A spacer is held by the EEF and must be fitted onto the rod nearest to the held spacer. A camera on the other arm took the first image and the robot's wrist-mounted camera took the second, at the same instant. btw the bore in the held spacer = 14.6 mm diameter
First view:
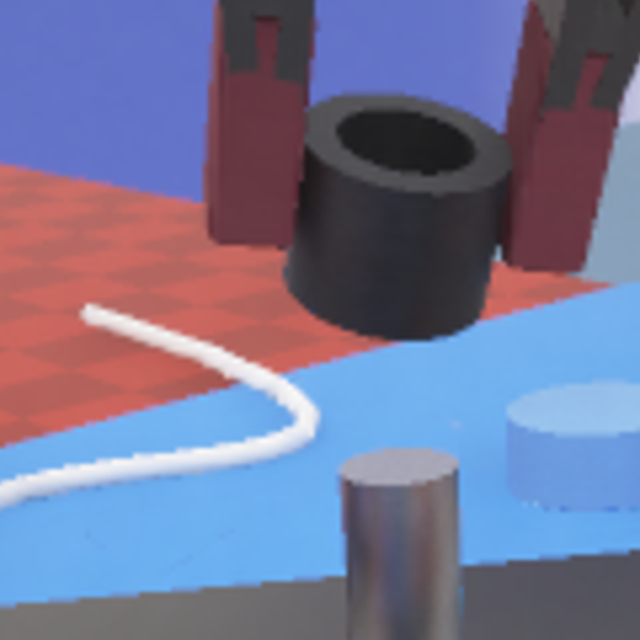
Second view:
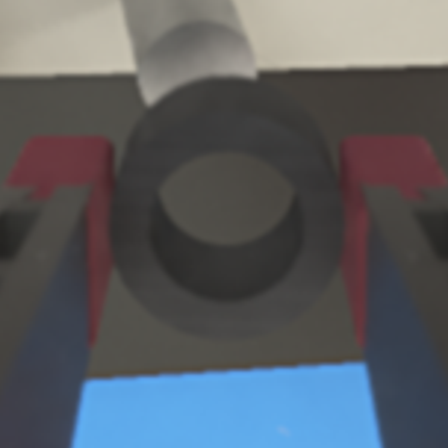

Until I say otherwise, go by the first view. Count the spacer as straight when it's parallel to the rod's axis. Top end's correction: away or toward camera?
away
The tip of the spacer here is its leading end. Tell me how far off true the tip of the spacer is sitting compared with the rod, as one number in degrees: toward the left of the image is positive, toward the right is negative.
11°
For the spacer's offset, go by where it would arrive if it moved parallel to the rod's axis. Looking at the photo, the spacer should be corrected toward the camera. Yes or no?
Yes
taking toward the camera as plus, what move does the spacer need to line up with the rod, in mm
+2 mm
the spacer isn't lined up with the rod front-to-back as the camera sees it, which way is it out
back, away from the camera
